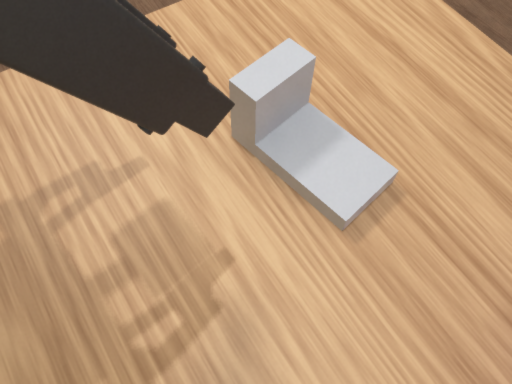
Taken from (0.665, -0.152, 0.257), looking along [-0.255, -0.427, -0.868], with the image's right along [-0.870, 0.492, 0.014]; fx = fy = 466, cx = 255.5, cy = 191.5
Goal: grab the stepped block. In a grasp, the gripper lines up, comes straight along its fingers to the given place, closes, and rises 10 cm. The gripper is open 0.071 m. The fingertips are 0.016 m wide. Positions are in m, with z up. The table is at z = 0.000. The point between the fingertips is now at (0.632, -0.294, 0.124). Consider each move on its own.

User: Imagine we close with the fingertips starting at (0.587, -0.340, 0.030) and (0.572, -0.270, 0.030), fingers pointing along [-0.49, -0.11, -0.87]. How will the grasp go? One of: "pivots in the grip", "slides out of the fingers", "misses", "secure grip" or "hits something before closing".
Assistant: secure grip

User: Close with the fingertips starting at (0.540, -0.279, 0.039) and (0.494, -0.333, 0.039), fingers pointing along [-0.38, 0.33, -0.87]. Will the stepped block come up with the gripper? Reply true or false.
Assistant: false

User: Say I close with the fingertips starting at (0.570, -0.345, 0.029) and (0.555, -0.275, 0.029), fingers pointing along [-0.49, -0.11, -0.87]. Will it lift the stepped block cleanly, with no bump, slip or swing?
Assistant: Yes.

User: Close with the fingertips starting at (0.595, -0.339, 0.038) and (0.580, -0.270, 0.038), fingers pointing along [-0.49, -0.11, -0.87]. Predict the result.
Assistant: The fingers miss it, and close on air.

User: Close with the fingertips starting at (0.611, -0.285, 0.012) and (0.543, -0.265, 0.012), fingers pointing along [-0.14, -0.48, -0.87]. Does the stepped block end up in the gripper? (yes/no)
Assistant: no

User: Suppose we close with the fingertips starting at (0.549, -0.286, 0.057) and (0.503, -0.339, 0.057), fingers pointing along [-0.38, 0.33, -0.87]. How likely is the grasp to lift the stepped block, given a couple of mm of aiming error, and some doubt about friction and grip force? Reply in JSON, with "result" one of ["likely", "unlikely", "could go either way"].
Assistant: {"result": "unlikely"}

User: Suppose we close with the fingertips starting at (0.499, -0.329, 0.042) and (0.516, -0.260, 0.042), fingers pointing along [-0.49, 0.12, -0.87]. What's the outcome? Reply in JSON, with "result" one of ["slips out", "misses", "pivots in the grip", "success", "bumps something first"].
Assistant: {"result": "misses"}

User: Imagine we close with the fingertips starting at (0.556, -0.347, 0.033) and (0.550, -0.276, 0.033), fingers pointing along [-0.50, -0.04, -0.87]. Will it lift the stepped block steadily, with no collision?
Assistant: Yes

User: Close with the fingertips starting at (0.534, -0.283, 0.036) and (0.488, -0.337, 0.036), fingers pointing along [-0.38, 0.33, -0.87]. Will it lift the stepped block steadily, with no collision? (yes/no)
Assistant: no
